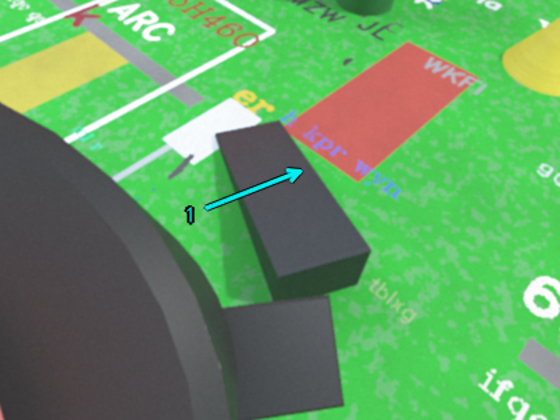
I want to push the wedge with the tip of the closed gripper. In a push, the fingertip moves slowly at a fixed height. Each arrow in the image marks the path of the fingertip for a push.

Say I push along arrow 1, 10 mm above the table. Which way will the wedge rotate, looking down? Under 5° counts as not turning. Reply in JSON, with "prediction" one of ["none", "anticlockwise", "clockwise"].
{"prediction": "clockwise"}
